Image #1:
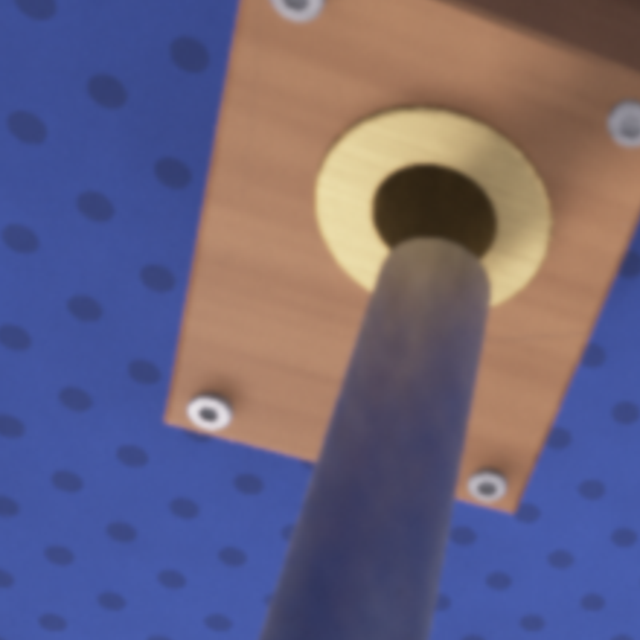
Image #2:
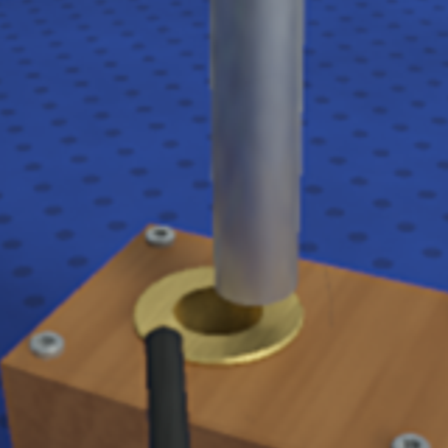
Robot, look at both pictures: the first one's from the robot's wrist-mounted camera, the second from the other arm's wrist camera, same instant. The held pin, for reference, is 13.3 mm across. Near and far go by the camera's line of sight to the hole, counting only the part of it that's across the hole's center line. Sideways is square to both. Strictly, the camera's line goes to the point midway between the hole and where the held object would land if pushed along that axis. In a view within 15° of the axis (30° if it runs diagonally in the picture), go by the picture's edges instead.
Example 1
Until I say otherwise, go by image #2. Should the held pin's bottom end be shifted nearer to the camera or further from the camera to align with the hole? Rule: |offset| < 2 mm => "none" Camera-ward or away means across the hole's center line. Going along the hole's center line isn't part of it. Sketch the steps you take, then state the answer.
Image #2: tip at (255, 282), hole at (218, 310)
Image #1: tip at (435, 287), hole at (434, 219)
Let g be the gap along the axis, d the offset away from image #2's camera, and s the offset to the right in image #2
s ≈ 6.0 mm
In image #2 it looks 4.3 mm out along the axis: 0.83 g + 0.56 d - 0.01 s = 4.3
In image #1 it looks 2.1 mm across the axis (right is positive): 0.91 d + 0.4 s = 2.1
Solving: g = 5.5 mm, d = -0.3 mm
Answer: none
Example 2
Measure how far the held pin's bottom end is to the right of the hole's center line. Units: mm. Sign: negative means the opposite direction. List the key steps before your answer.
Tip at (255, 282), hole at (218, 310)
Gap along the axis ≈ 5.5 mm
Pushed straight in, it lands at (255, 311)
Its miss has a component of 37.4 px to the right
Scale that way ≈ 6.19 px/mm
Offset = 37.4 / 6.19 = 6.0 mm
Answer: 6.0
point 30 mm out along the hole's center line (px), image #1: (395, 364)
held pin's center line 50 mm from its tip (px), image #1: (359, 587)
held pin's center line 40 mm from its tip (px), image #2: (256, 45)
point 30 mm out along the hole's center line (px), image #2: (215, 142)
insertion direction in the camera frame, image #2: [0.00, 0.89, 0.45]
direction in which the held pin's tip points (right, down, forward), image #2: [0.00, 0.89, 0.45]
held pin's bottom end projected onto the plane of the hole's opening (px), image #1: (441, 263)
